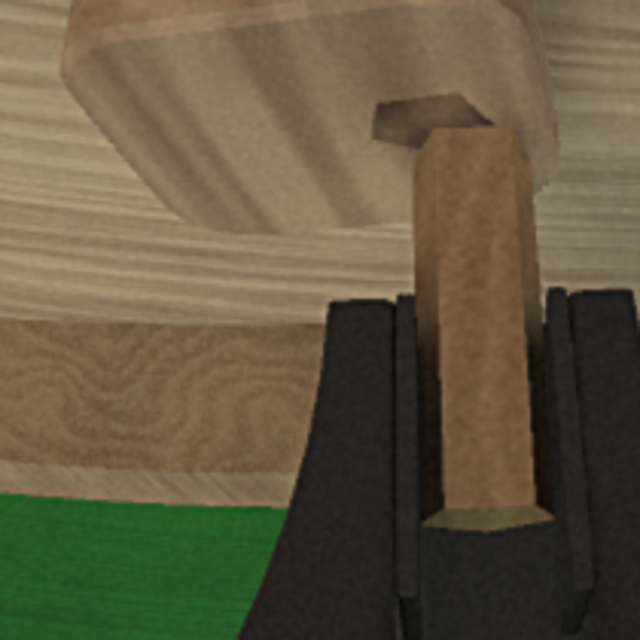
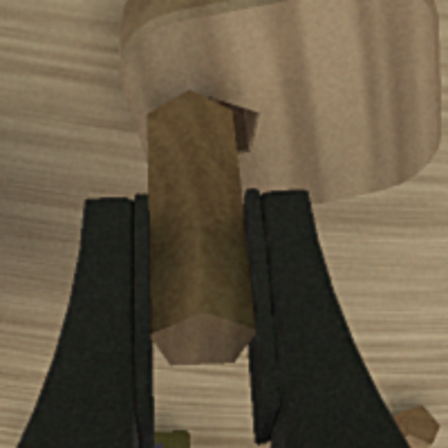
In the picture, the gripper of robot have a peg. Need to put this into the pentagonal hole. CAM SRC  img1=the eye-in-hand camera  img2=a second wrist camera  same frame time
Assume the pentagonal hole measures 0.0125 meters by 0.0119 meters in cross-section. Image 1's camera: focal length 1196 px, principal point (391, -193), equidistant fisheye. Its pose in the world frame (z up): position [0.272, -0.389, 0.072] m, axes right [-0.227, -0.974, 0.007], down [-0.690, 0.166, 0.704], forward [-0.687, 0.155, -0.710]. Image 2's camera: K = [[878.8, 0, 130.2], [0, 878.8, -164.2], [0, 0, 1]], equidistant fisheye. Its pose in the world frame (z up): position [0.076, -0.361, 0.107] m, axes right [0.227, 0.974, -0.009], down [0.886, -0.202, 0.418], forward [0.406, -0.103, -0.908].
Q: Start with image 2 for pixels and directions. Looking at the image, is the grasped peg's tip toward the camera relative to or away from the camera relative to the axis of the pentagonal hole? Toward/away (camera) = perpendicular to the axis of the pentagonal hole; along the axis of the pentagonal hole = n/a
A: Toward
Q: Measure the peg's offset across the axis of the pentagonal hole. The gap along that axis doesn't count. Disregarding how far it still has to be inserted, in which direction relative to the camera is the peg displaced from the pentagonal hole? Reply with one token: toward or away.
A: toward
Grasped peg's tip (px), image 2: (189, 122)
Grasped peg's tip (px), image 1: (471, 152)
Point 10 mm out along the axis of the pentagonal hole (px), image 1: (431, 215)
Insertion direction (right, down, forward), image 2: [0.01, -0.42, 0.91]
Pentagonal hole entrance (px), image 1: (428, 126)
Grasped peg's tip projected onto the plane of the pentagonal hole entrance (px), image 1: (471, 140)
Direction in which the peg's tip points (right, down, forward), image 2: [0.01, -0.42, 0.91]
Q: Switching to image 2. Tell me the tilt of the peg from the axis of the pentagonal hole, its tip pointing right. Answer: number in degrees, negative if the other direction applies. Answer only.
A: 0
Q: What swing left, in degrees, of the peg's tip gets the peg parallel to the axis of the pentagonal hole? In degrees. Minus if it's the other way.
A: 0
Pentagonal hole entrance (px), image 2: (218, 130)
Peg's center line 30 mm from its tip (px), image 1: (484, 435)
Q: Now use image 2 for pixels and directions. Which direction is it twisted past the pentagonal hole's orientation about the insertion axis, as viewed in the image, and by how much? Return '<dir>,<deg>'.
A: clockwise,11
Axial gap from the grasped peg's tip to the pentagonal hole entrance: 1 mm
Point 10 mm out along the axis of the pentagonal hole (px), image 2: (222, 179)
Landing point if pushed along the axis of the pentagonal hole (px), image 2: (189, 115)
